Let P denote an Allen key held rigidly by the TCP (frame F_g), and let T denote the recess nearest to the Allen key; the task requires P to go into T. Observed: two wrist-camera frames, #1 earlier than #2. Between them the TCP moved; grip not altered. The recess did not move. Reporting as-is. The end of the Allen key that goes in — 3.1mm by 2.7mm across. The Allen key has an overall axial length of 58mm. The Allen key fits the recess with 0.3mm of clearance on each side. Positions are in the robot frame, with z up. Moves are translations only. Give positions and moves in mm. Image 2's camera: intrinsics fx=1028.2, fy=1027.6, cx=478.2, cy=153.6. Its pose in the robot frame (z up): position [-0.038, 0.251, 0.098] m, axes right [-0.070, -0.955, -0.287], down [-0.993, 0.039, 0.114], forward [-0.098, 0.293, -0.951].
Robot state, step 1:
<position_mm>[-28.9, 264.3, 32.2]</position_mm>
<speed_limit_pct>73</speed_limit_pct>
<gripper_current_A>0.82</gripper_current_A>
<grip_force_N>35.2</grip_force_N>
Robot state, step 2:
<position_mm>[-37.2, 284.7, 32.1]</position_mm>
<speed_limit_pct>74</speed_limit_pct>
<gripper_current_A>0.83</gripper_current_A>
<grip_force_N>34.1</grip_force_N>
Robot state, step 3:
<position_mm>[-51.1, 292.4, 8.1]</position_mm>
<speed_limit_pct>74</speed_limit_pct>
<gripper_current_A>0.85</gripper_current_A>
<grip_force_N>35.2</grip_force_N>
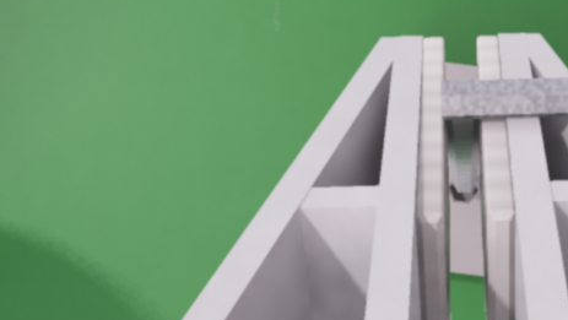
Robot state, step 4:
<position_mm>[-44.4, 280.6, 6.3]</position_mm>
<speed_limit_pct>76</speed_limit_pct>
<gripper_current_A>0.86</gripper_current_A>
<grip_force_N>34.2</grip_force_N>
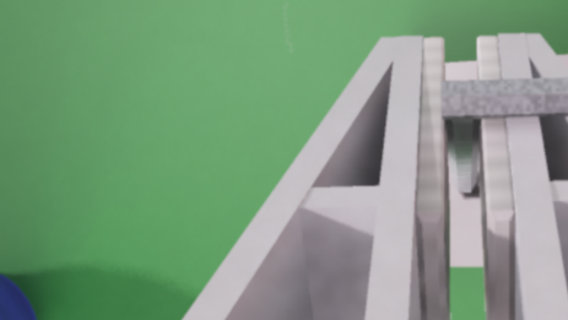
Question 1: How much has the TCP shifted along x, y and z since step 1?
[-15.5, 16.3, -25.9]
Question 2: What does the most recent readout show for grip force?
34.2 N
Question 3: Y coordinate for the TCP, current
280.6
